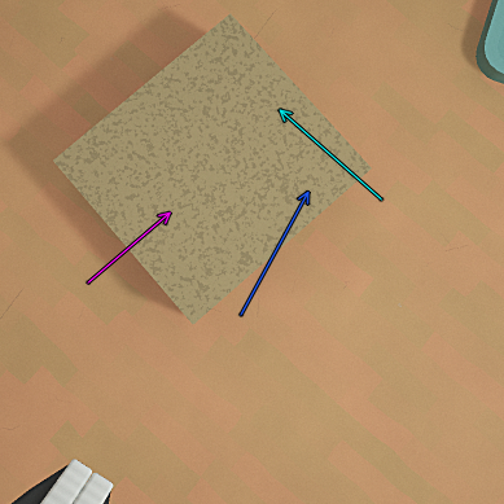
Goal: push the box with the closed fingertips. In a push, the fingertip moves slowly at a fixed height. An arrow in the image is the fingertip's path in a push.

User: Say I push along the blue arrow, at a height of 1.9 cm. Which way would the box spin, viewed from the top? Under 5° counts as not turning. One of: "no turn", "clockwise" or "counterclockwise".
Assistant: counterclockwise
